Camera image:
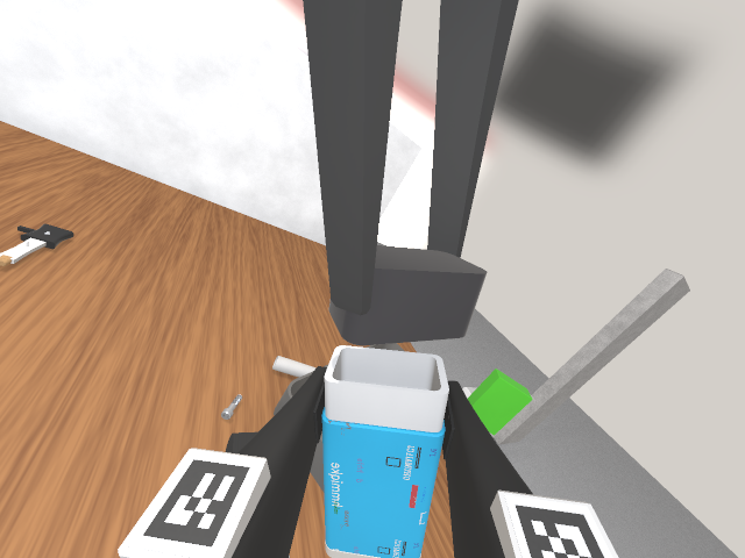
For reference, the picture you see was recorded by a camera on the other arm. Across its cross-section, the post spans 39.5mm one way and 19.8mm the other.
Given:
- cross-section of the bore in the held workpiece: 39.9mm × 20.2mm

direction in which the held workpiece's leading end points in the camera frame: [-0.18, 0.93, 0.33]
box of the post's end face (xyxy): [322, 344, 450, 395]
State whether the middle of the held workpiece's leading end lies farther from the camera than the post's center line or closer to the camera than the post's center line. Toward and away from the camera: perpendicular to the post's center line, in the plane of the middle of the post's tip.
farther
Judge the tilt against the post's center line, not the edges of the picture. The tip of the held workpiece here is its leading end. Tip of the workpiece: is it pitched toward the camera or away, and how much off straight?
Toward, 2°
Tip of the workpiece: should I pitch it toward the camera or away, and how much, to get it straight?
Away, 2°
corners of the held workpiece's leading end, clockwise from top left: [325, 305], [431, 304], [472, 337], [346, 347]
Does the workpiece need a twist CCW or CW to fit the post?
It needs a 28° twist CW.
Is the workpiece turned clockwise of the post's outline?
No.
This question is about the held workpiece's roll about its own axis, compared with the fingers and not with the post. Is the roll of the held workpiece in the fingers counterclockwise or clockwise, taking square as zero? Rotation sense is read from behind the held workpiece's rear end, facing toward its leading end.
clockwise
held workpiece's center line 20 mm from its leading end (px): [410, 266]
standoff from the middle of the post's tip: 14.5 mm
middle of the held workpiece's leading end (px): [397, 321]
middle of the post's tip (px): [386, 367]
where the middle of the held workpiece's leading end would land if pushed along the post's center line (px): [394, 356]
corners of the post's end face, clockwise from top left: [336, 344], [441, 355], [450, 395], [322, 381]
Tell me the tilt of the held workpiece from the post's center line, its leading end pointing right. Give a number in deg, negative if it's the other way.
-7
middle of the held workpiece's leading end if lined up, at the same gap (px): [389, 330]
